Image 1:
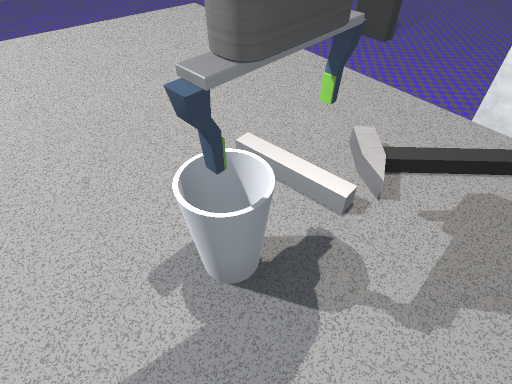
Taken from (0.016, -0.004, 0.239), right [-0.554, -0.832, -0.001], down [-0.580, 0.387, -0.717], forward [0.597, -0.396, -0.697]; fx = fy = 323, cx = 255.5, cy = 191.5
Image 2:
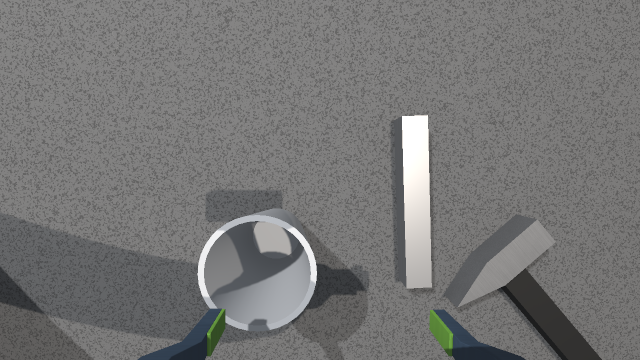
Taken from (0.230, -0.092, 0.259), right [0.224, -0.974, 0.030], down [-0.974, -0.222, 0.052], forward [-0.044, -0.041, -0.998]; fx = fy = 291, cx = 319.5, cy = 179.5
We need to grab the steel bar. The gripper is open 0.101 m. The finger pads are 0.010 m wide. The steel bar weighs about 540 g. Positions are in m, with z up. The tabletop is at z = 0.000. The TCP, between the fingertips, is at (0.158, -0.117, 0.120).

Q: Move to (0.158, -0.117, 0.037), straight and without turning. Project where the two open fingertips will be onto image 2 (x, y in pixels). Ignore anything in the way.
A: (256, 262) and (386, 263)

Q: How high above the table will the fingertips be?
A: 0.037 m

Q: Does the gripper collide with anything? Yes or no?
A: Yes

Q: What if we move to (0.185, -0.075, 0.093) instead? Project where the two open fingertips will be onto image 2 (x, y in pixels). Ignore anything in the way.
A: (176, 233) and (351, 235)

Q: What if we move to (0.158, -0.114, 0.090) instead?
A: (234, 290) and (403, 292)

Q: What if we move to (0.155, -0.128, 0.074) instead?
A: (262, 288) and (416, 289)

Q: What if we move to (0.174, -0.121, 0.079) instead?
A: (255, 261) and (415, 263)

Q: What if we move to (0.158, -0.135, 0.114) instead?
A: (262, 319) and (456, 320)

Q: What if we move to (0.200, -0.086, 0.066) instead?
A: (215, 205) and (367, 207)
